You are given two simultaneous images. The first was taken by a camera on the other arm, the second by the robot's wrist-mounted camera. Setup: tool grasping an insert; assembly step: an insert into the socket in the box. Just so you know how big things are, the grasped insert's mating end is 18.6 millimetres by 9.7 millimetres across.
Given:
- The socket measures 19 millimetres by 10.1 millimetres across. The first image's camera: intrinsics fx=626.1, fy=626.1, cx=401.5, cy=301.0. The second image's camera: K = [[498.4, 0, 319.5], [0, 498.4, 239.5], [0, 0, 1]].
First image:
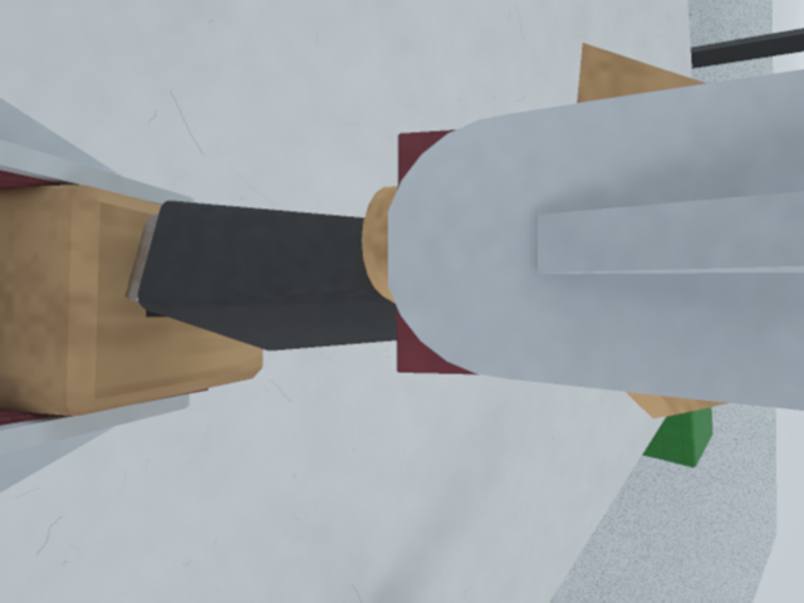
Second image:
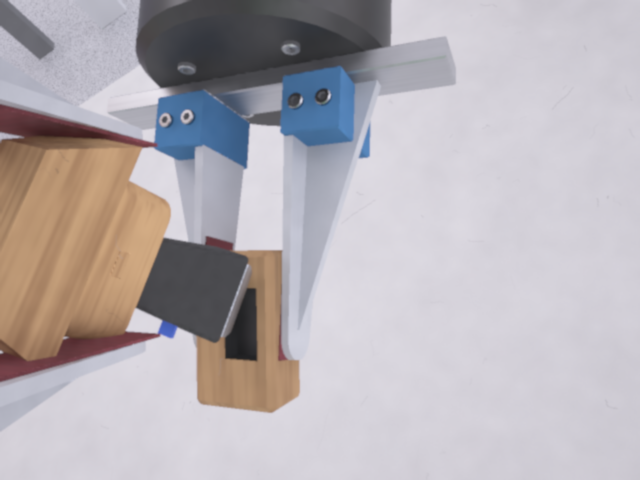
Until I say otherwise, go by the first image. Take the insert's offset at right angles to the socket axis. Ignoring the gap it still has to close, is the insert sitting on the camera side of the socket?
Yes
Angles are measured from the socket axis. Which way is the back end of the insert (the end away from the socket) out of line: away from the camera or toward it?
Toward it
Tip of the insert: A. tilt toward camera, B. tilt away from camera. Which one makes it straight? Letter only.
A
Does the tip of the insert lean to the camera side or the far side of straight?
It leans to the far side, by 15°.
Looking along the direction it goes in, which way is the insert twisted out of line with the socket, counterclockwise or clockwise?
It's twisted 15° clockwise out of line.
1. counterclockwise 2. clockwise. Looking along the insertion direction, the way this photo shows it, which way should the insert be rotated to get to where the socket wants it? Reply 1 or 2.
1
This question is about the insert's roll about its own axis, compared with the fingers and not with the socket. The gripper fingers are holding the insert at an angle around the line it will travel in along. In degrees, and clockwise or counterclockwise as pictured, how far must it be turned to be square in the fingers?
15 degrees, counterclockwise
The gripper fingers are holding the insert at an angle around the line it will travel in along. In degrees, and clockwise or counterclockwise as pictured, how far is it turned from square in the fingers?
15 degrees, clockwise
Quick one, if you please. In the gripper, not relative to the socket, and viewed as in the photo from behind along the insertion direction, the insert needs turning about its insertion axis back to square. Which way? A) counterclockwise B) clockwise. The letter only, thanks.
A
